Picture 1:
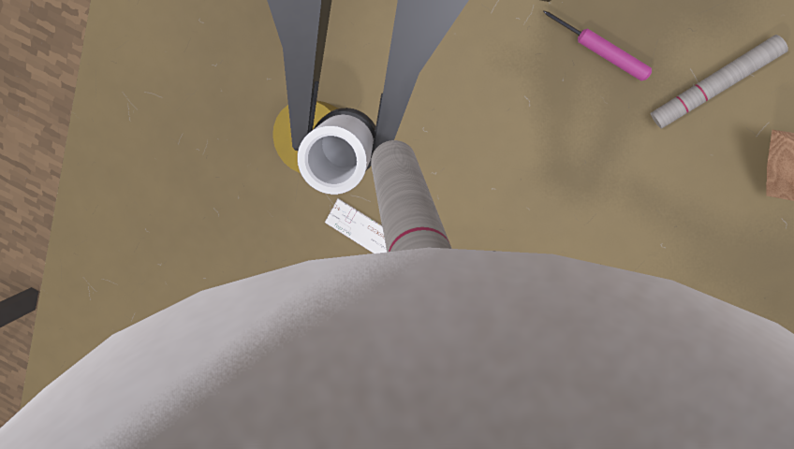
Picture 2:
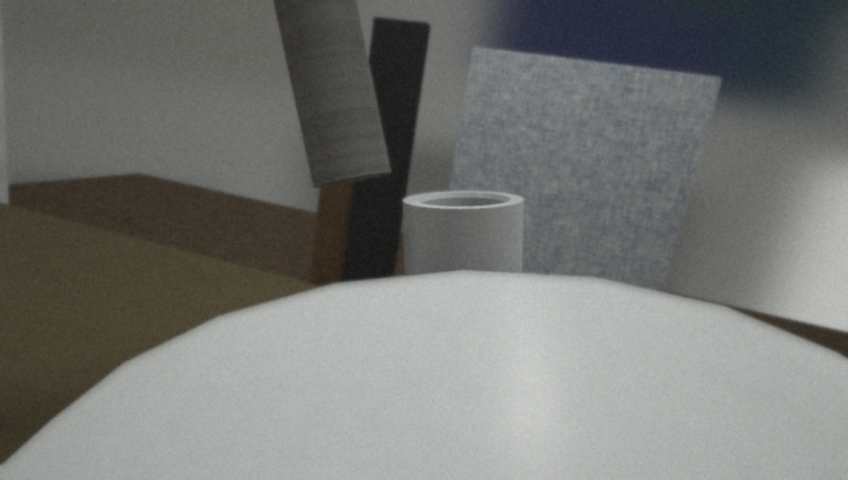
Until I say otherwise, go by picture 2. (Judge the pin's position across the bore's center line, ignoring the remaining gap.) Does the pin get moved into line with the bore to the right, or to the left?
right
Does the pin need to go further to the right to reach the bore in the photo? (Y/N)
Y
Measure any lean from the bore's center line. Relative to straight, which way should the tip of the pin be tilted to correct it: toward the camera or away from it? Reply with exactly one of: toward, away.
away
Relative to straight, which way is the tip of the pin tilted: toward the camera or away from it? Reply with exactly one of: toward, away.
toward
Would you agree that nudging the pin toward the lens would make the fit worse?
Yes
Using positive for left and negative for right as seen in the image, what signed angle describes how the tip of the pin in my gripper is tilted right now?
-9.9°
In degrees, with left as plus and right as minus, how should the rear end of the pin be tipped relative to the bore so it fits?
-9.9°
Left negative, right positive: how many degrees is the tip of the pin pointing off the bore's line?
9.9°
